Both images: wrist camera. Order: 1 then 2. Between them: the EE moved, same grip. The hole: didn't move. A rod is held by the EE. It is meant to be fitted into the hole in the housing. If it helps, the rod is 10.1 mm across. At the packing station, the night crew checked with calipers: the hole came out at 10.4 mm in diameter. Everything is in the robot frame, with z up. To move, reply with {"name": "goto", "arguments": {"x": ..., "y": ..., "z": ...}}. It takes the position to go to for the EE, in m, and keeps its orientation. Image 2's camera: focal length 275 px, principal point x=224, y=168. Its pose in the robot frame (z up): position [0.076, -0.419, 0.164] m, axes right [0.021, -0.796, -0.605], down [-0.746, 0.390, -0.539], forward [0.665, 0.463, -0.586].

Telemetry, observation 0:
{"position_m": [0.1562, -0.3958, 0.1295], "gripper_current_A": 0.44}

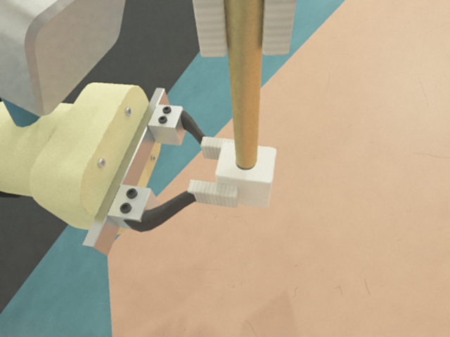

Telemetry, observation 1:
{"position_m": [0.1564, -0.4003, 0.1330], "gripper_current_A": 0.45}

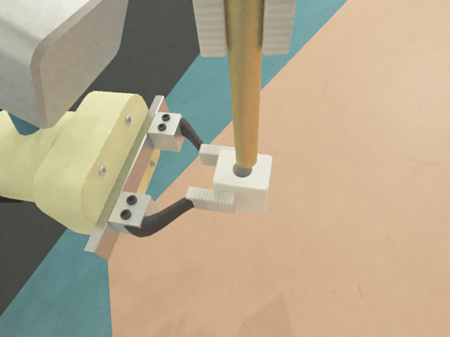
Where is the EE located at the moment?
[0.1564, -0.4003, 0.1330]
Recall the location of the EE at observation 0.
[0.1562, -0.3958, 0.1295]
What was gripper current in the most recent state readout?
0.45 A
